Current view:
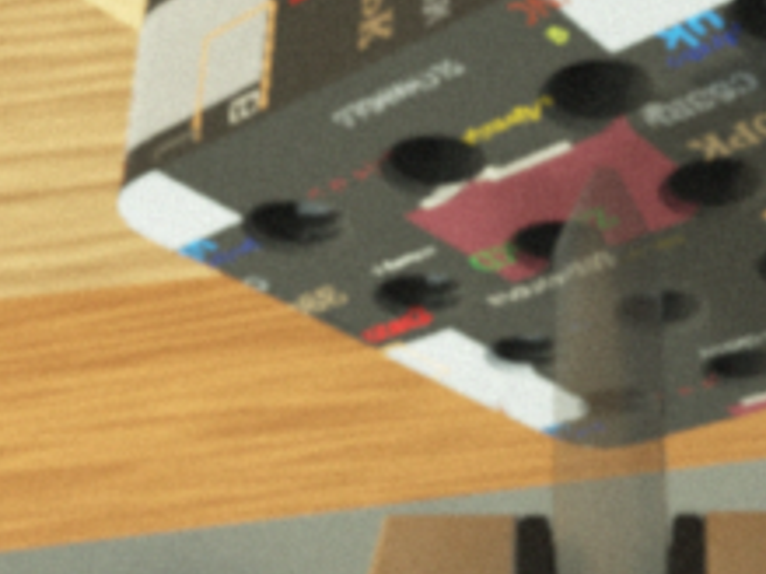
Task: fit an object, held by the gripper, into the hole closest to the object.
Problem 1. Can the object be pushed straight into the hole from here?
Yes. It's lined up and straight, so slide it straight in.
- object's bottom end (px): [605, 172]
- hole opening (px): [601, 98]
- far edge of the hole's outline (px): [601, 128]
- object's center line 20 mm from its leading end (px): [608, 392]
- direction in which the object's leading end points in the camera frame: [-0.01, -0.92, 0.39]
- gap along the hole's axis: 7.4 mm
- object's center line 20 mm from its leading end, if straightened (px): [608, 391]
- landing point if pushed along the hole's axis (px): [604, 97]
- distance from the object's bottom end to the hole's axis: 0.3 mm
